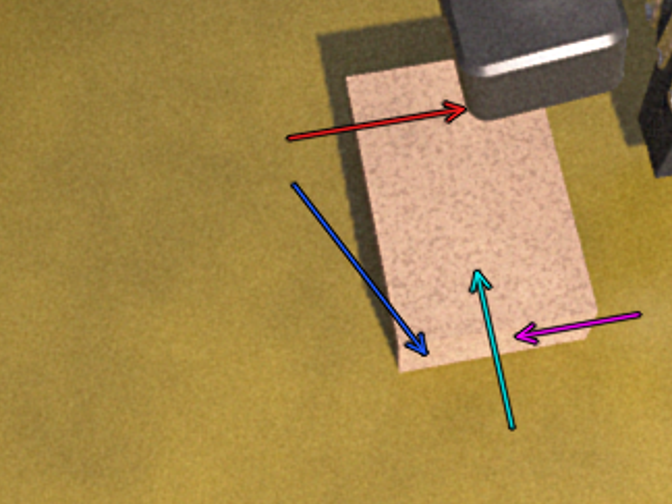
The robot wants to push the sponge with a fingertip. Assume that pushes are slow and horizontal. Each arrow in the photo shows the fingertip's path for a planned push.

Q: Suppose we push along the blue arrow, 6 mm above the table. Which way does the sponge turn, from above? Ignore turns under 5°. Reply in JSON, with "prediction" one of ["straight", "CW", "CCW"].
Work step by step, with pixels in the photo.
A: The push goes from (294, 184) to (424, 352).
In the photo, it goes mostly down.
The center of mass is at (465, 207). Projected to the push's height, it's at (464, 216).
The push's line passes left of the center of mass.
Pushing down, left of the center of mass, turns it counterclockwise.
Answer: {"prediction": "CCW"}
